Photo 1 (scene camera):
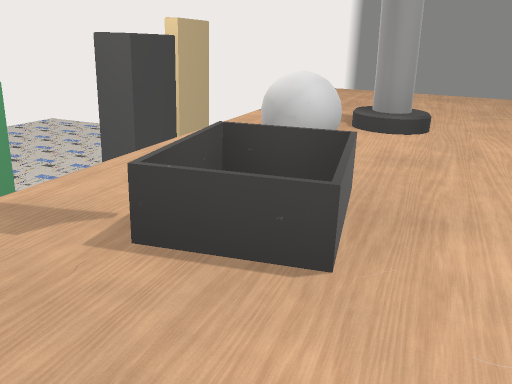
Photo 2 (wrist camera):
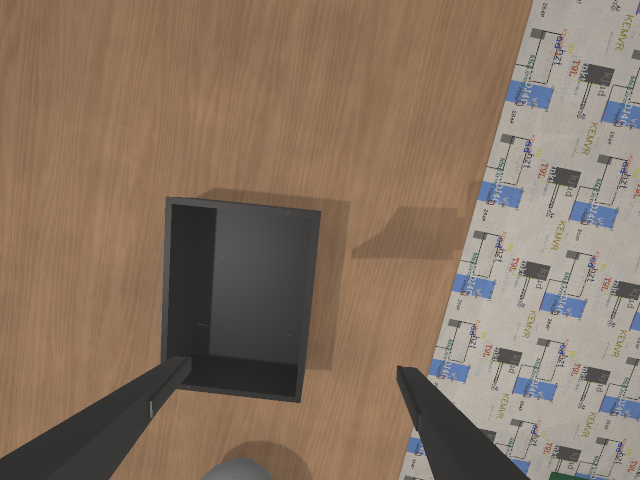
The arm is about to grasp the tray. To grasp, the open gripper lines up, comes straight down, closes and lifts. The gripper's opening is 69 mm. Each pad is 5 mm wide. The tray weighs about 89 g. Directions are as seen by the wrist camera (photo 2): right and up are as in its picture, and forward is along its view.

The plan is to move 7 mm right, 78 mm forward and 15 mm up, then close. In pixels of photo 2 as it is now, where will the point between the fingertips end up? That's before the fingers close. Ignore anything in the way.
(316, 285)

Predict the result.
The fingers miss it, and close on air.
